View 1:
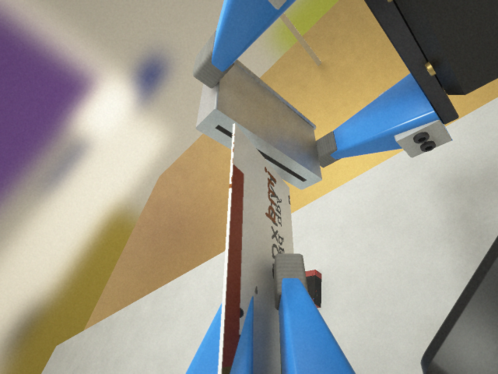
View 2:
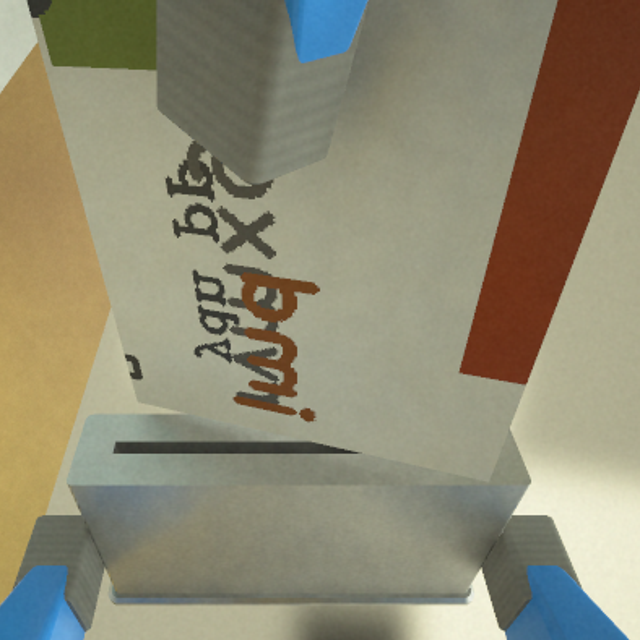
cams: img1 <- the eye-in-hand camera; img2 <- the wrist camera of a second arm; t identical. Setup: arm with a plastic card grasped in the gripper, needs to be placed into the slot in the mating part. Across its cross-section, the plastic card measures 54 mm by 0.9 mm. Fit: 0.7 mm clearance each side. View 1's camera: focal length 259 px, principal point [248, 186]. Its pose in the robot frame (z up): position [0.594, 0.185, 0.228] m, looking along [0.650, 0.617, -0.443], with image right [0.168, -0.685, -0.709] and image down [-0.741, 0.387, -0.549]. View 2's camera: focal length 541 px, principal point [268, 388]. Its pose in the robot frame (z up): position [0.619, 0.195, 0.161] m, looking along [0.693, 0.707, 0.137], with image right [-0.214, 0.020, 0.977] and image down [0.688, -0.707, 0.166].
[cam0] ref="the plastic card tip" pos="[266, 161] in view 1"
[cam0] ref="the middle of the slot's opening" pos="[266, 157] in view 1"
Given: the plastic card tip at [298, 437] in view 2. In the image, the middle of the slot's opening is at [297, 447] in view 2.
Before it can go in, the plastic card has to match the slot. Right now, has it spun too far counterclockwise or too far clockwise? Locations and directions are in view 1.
clockwise
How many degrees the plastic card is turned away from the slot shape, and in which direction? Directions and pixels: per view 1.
19° clockwise
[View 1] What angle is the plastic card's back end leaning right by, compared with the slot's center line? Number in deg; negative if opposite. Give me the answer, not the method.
0
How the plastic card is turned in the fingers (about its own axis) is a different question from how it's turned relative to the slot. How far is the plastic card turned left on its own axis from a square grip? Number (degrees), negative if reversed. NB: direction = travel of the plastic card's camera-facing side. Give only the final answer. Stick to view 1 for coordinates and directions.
28
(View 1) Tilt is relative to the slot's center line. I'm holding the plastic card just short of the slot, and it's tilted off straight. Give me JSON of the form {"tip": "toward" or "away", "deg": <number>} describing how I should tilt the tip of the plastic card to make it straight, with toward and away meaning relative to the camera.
{"tip": "away", "deg": 3}
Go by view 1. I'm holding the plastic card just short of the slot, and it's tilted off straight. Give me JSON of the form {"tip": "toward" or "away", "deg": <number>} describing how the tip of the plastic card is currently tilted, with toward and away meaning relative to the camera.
{"tip": "toward", "deg": 3}
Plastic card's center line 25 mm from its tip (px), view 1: [267, 212]
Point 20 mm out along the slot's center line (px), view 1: [268, 195]
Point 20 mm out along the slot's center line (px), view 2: [303, 347]
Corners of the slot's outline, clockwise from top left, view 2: [115, 441], [478, 441], [482, 453], [112, 453]
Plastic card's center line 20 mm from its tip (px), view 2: [298, 328]
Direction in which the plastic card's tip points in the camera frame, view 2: [0.04, 0.74, 0.67]
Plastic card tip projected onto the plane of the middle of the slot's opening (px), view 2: [298, 445]
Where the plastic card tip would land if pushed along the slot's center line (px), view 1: [266, 157]
